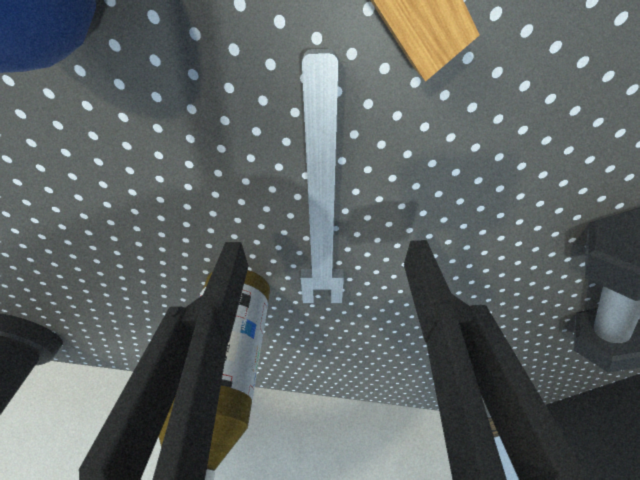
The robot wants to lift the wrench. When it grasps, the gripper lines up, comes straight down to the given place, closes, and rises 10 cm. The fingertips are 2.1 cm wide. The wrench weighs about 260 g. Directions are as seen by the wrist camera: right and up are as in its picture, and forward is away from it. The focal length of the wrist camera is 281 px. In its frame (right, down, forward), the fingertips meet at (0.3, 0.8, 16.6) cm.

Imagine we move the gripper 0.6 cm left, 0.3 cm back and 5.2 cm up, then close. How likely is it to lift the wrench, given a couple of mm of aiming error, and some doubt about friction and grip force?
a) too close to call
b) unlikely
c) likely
c

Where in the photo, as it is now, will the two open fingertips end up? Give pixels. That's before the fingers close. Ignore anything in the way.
(234, 165) and (398, 163)

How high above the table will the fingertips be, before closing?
0.6 cm
